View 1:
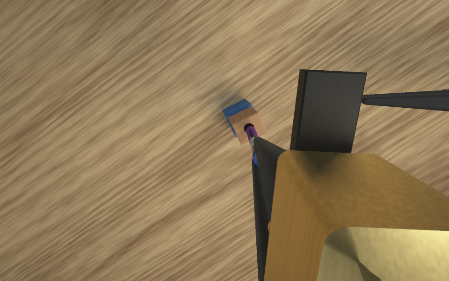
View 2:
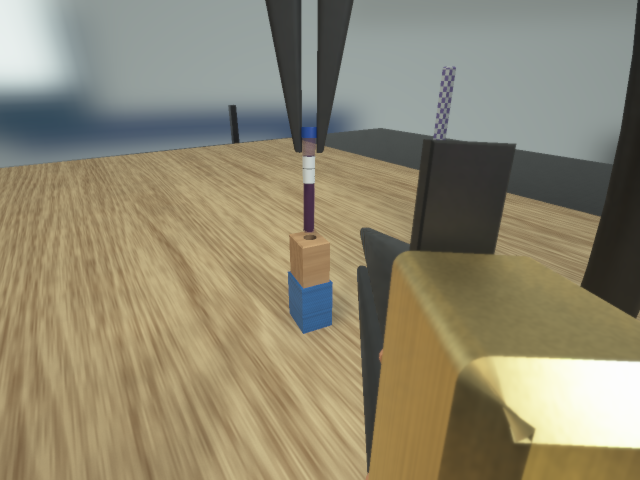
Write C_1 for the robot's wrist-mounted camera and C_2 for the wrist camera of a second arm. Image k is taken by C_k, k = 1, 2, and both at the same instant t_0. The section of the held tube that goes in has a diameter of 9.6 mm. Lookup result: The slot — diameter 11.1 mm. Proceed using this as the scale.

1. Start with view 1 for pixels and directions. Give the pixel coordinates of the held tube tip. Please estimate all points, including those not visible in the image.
(250, 130)
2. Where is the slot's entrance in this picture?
(249, 128)
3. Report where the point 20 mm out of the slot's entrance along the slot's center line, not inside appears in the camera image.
(253, 133)
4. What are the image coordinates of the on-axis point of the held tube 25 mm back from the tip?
(253, 137)
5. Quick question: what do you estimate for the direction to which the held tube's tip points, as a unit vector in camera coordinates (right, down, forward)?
[0.01, -0.29, 0.96]
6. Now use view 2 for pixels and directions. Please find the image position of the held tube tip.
(308, 231)
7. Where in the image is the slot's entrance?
(309, 237)
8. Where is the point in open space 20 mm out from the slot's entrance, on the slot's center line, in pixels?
(309, 215)
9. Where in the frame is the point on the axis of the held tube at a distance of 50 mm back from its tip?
(308, 170)
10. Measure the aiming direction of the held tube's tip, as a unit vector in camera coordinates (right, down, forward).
[-0.01, 0.94, 0.33]
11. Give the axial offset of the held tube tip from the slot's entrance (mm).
5.6 mm
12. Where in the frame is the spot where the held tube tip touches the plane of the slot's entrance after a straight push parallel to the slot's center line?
(308, 237)
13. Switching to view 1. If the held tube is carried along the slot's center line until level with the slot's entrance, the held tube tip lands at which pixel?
(249, 129)
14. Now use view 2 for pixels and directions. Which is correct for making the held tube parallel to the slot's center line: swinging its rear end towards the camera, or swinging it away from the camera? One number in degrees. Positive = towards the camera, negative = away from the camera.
6
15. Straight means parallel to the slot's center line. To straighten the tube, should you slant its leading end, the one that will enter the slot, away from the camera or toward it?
away
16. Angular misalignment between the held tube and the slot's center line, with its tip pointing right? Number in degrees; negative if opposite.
-1
